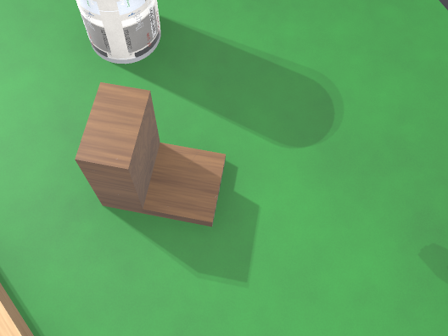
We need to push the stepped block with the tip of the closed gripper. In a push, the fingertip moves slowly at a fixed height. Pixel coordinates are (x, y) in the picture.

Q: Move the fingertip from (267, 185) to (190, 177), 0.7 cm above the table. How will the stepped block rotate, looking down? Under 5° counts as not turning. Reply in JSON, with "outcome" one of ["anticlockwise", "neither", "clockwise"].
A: {"outcome": "neither"}
